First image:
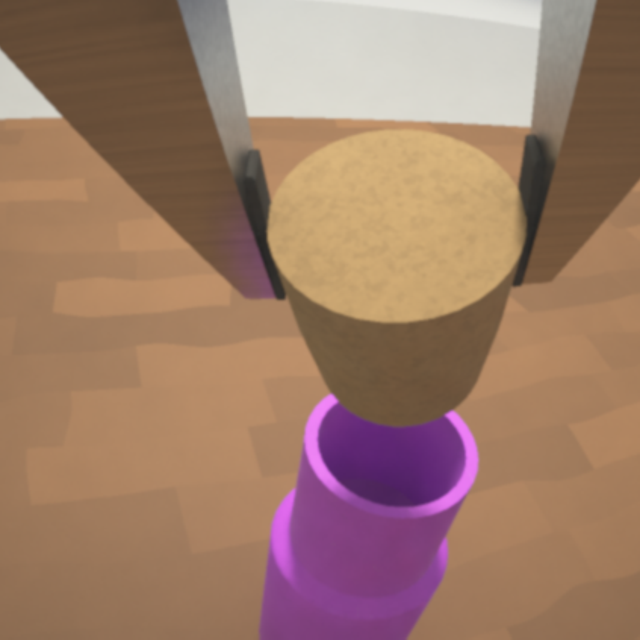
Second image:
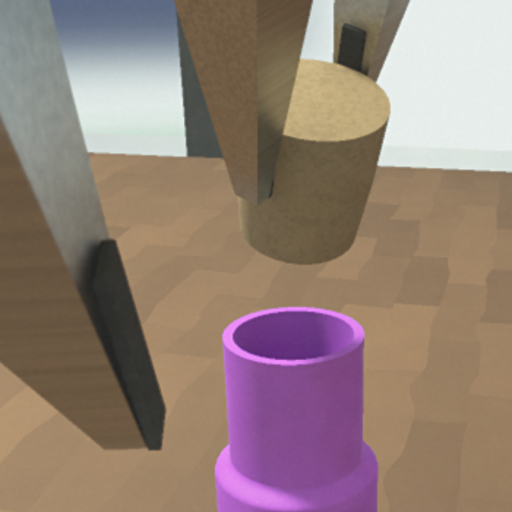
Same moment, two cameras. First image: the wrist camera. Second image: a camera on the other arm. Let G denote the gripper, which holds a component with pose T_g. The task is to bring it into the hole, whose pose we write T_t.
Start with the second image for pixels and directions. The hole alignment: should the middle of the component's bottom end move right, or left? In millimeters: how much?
left, 2 mm

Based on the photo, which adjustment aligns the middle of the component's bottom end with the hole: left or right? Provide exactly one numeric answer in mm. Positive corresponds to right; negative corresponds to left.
-2

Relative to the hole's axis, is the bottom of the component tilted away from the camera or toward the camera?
away

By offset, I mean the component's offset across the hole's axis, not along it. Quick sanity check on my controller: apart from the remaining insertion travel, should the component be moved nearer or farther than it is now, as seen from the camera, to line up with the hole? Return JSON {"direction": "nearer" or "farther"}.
{"direction": "farther"}

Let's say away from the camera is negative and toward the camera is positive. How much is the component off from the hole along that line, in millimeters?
+7 mm
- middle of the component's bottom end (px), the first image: [400, 351]
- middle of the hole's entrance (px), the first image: [393, 444]
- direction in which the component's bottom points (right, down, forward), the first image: [0.04, 0.66, 0.75]
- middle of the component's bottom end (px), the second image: [298, 226]
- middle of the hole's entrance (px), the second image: [293, 334]
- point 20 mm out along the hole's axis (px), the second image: [291, 250]
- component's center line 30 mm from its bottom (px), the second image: [313, 98]
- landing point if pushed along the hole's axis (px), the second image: [300, 345]
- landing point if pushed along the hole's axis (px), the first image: [368, 463]

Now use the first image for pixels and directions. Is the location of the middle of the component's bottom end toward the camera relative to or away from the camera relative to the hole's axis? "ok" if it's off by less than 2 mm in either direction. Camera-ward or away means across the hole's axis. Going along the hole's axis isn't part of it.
toward

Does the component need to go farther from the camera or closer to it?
Farther from the camera, by 6 mm.

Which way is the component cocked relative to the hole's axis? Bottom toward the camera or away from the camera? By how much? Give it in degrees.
away, 19.7 degrees
